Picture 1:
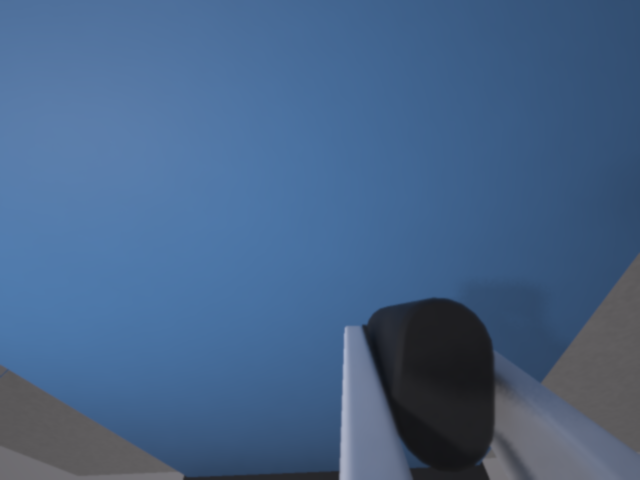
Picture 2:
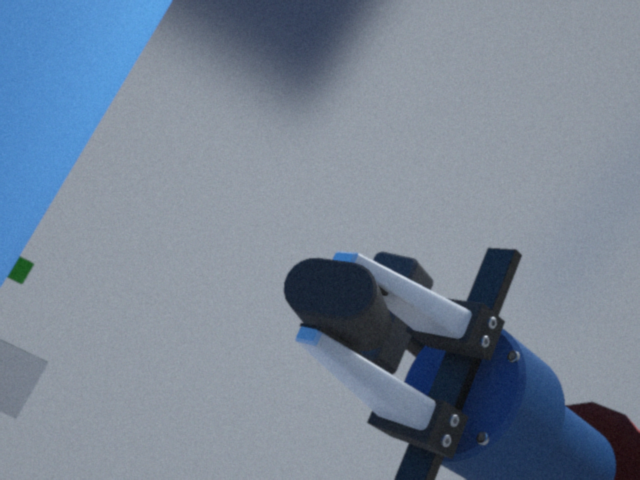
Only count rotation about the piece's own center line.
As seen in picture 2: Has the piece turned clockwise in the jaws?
no

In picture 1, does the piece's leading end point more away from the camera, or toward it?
away

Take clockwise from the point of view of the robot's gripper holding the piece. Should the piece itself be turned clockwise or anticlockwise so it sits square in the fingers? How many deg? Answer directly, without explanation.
12 deg anticlockwise
